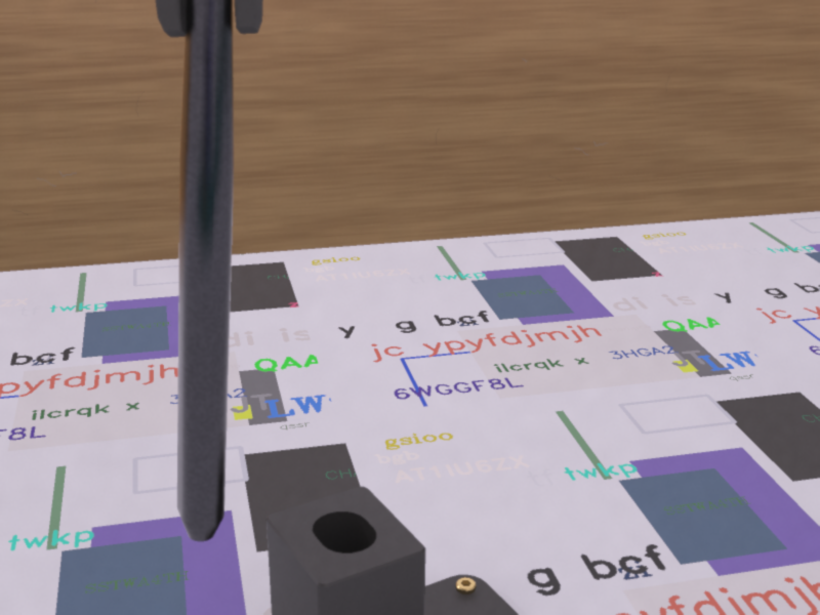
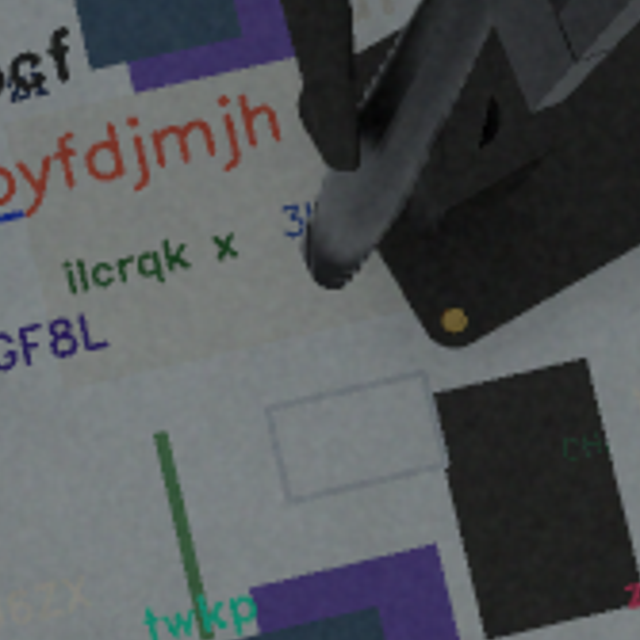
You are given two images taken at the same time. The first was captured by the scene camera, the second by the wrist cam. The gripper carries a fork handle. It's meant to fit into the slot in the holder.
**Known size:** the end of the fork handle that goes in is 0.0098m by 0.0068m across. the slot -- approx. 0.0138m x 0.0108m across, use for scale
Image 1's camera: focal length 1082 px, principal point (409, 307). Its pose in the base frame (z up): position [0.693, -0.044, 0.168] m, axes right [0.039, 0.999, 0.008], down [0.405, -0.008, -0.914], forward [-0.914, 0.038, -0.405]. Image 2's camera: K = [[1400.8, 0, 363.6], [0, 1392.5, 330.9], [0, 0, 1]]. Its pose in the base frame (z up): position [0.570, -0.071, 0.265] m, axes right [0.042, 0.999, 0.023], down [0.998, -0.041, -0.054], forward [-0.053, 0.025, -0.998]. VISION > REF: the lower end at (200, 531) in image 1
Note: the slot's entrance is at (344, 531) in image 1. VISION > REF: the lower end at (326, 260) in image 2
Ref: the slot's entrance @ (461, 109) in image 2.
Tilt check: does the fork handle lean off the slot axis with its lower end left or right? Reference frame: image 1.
Left
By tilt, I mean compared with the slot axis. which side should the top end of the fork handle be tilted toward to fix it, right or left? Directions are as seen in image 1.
left
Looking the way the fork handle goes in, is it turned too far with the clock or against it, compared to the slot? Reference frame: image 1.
With it
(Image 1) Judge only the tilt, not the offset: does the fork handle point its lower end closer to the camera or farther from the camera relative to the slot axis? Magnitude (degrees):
2° closer
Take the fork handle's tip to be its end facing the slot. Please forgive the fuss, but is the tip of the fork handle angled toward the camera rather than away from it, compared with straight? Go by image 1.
Yes
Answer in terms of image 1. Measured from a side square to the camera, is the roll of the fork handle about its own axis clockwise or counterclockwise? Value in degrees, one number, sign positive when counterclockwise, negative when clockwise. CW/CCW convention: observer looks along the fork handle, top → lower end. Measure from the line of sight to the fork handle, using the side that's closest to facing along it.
12
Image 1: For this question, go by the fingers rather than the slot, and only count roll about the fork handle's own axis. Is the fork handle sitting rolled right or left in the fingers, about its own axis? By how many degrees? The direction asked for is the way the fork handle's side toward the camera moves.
21° right
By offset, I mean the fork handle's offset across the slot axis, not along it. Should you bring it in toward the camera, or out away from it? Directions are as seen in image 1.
Out away from it
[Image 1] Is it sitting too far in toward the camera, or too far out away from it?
Too far in toward the camera
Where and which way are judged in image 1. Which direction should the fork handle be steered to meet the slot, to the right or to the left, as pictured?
It should be steered to the right.
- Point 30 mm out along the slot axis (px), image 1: (341, 391)
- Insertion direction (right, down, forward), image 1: [-0.01, 0.91, 0.40]
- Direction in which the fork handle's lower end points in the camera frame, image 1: [-0.09, 0.93, 0.37]
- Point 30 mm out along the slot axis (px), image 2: (481, 63)
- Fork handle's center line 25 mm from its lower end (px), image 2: (341, 232)
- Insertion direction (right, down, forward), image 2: [-0.02, 0.05, 1.00]
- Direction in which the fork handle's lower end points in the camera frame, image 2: [-0.10, 0.09, 0.99]
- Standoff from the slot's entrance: 18.5 mm
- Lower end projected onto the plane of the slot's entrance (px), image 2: (327, 272)
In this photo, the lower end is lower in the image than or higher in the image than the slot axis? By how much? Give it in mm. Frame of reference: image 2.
26.0 mm lower
